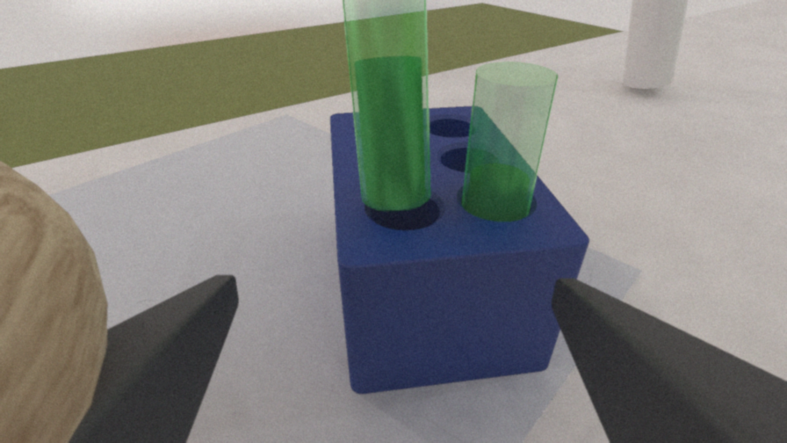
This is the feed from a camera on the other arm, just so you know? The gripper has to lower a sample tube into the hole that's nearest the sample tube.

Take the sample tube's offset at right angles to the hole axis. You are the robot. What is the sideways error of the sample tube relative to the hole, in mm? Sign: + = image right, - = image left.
-3 mm
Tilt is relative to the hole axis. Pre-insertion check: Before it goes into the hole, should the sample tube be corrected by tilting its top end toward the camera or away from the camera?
Its top end should be tilted 9° toward the camera.
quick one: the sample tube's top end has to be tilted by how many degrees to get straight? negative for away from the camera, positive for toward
+9°
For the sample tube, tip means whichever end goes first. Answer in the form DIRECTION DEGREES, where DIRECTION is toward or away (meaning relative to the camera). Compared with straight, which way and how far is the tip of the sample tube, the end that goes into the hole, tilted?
toward 9
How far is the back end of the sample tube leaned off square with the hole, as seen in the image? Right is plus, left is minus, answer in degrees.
-3°
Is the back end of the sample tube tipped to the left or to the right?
left
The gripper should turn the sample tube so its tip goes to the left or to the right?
So the tip goes to the left.
